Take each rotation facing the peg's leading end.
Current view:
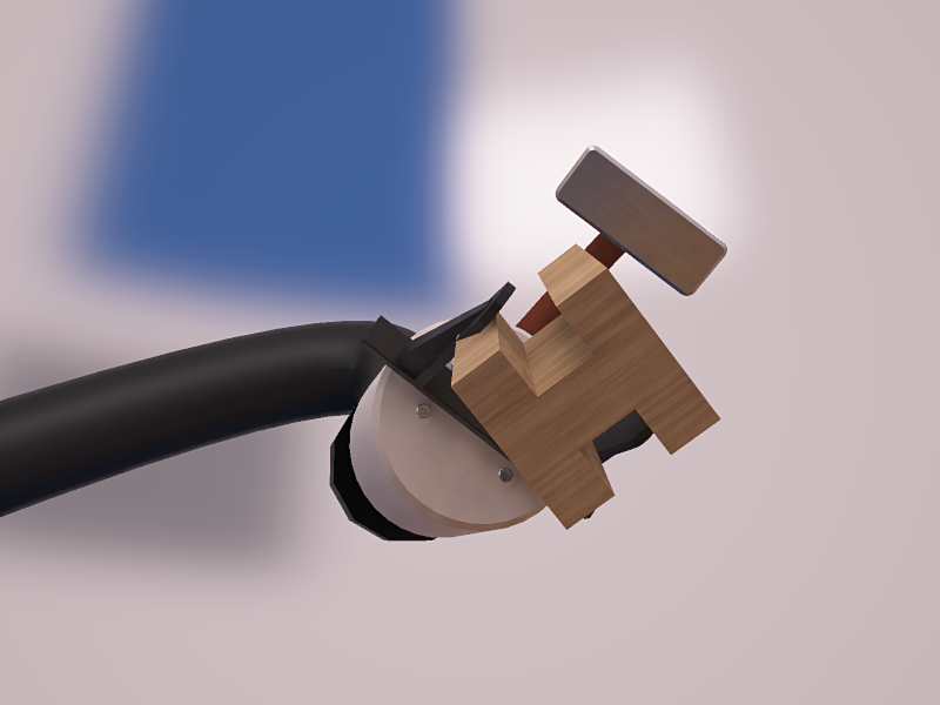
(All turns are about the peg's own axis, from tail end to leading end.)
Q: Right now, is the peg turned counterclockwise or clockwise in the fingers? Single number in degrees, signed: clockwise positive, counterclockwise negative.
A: 13.9

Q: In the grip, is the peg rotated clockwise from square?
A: yes
